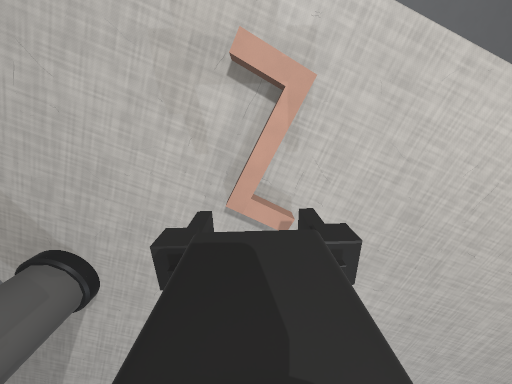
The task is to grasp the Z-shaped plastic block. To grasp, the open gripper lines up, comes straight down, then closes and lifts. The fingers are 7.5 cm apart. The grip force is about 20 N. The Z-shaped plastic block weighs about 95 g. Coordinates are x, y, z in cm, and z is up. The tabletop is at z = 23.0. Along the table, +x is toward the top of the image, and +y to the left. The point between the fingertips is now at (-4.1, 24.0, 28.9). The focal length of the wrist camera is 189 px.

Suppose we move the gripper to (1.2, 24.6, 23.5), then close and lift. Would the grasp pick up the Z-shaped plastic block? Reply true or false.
true

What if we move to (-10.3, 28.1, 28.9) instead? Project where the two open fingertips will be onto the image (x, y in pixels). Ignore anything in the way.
(176, 279) and (252, 276)

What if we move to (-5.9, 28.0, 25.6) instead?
(182, 223) and (252, 221)

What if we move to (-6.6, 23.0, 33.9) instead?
(216, 290) and (326, 287)

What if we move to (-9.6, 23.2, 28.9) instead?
(225, 272) and (301, 270)
